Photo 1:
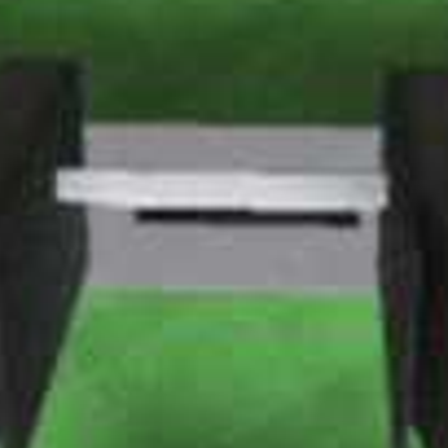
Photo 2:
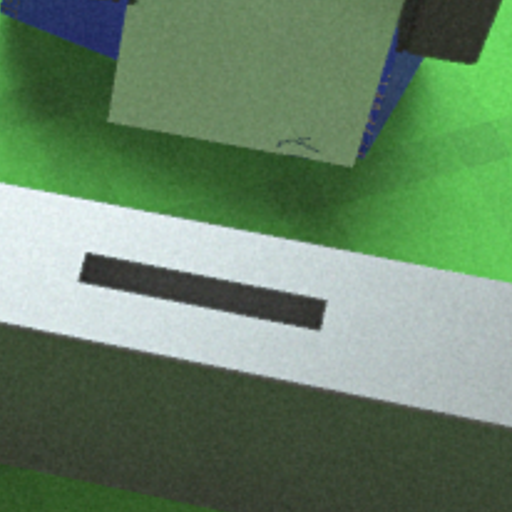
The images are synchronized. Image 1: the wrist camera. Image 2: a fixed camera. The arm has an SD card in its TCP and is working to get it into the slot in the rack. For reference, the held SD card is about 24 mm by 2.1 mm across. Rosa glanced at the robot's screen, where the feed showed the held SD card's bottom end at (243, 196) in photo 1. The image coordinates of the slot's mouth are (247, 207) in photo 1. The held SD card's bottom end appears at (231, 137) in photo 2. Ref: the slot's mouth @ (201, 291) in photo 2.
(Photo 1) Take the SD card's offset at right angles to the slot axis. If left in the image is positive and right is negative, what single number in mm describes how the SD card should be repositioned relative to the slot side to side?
+0.9 mm

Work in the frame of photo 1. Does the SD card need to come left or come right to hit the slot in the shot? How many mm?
Left, 0.9 mm

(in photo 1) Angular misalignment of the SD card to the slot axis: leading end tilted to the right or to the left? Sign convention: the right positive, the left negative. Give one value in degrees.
0

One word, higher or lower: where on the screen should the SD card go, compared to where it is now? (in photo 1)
lower

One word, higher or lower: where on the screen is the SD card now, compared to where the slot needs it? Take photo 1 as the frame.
higher
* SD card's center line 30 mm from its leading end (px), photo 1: (224, 186)
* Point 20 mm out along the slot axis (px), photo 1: (237, 204)
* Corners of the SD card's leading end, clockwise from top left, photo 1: (120, 183), (367, 187), (367, 209), (119, 205)
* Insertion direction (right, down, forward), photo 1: [0.01, 0.12, 0.99]
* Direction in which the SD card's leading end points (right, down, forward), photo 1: [0.00, 0.12, 0.99]
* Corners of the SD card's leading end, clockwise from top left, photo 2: (112, 107), (356, 152), (352, 168), (107, 123)
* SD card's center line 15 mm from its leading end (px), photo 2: (258, 21)
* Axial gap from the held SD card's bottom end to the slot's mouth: 23.6 mm
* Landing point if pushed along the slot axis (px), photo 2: (192, 294)
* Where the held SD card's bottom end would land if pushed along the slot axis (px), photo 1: (255, 201)

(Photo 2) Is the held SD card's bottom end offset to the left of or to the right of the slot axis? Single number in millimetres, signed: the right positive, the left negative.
-0.8

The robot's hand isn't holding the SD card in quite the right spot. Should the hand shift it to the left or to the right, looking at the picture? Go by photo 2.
It should shift it to the right.
